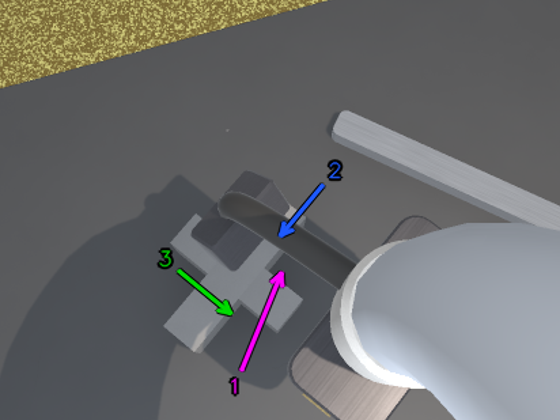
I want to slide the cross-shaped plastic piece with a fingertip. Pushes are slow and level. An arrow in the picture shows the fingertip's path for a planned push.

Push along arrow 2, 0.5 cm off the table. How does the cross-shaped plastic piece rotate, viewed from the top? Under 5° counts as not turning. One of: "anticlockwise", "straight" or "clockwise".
straight
